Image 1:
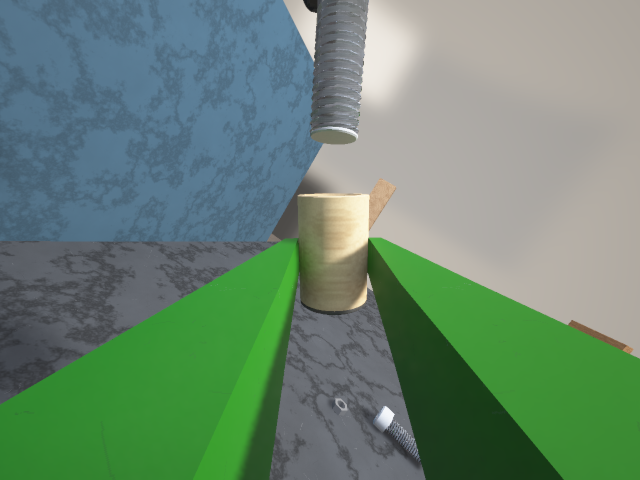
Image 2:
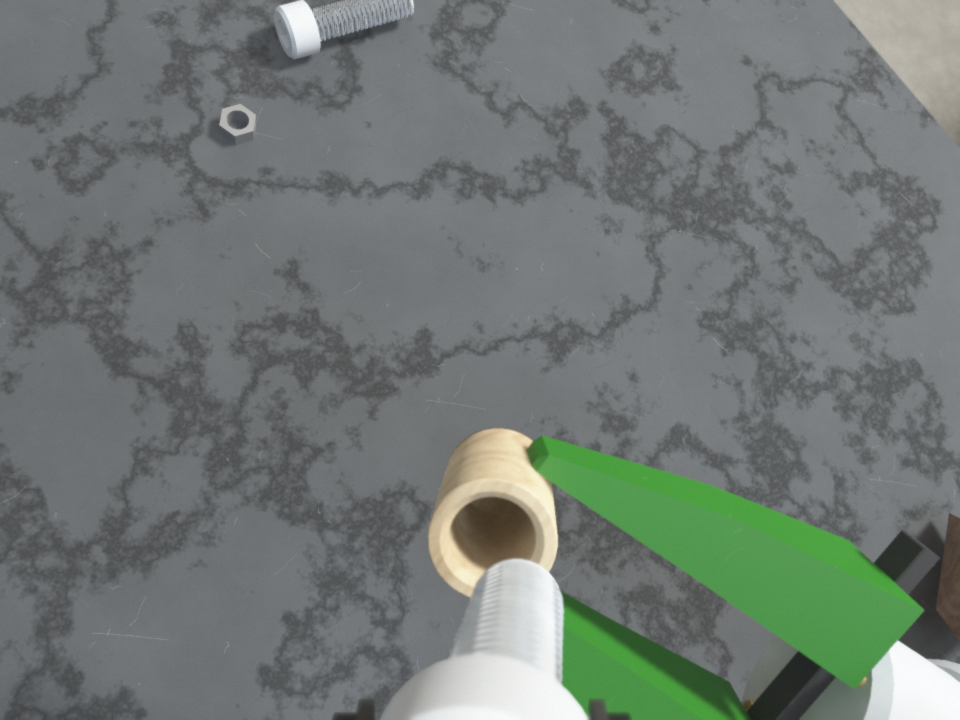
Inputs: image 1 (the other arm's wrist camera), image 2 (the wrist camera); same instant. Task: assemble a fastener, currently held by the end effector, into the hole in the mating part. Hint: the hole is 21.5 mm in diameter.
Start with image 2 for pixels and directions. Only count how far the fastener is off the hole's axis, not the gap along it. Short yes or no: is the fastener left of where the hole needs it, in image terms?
No
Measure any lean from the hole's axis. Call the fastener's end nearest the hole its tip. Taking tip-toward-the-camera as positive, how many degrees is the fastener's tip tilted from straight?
-7 degrees
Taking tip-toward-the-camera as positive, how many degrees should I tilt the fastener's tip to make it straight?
7 degrees
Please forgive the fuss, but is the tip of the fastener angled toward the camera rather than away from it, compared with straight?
No
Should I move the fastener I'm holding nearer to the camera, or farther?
I should move it nearer.
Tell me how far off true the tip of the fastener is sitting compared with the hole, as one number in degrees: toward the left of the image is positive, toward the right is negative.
-4°
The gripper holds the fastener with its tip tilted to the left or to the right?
The tip is tilted to the right.
